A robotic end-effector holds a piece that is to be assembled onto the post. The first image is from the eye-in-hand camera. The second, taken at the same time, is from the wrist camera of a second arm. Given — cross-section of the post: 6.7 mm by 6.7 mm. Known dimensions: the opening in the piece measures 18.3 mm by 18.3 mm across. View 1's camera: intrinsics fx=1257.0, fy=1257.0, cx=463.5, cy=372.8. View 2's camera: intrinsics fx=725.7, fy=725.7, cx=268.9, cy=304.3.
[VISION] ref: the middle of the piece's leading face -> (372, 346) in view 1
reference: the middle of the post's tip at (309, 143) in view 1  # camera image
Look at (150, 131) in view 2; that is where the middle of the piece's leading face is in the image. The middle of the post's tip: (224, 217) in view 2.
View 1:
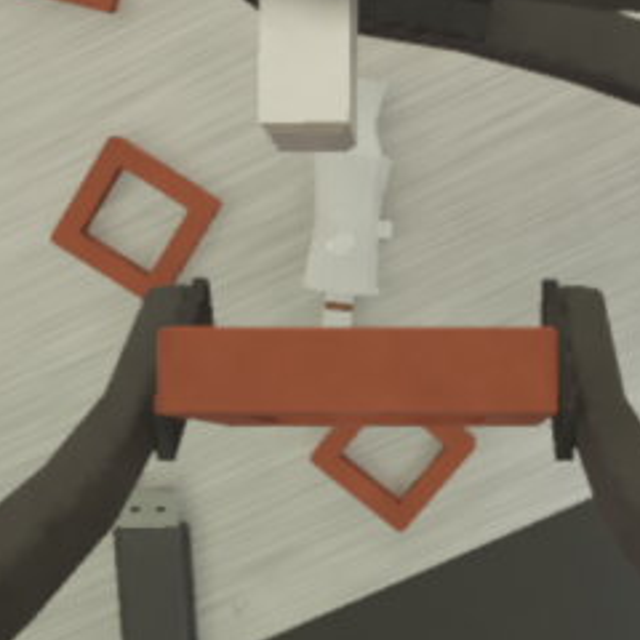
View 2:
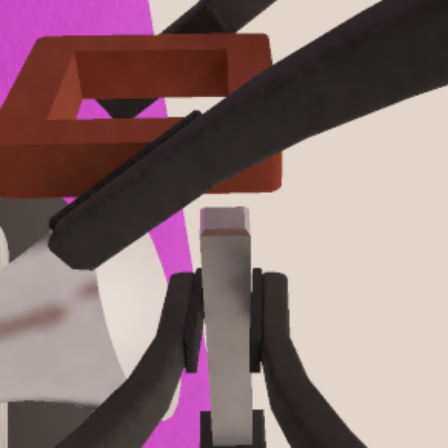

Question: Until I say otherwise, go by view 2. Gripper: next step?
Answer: Shift the piece 8 mm right. Then slide it straight on.
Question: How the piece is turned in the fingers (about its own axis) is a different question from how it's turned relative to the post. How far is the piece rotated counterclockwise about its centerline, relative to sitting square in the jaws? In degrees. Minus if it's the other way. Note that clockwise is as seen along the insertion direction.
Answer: 1
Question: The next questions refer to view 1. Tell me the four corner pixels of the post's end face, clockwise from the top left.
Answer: (269, 133), (340, 133), (347, 151), (279, 152)
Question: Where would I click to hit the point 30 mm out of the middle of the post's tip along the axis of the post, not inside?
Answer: (305, 536)
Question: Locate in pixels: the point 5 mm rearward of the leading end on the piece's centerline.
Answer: (371, 406)
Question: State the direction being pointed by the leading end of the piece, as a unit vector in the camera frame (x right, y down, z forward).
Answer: [0.00, -1.00, 0.08]
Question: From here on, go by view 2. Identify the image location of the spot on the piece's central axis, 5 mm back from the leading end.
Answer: (146, 90)
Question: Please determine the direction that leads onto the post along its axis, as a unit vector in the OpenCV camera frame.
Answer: [-0.01, 0.77, 0.64]
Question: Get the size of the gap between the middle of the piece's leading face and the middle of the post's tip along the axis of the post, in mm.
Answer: 15 mm
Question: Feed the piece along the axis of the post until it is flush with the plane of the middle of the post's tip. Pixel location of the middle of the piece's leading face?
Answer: (162, 237)
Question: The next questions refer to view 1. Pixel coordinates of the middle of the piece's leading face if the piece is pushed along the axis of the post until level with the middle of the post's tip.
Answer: (373, 168)
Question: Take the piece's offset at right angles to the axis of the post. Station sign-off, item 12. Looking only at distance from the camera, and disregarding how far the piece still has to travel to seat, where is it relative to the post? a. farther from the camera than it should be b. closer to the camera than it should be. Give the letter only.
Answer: a
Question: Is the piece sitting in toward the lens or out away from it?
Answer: out
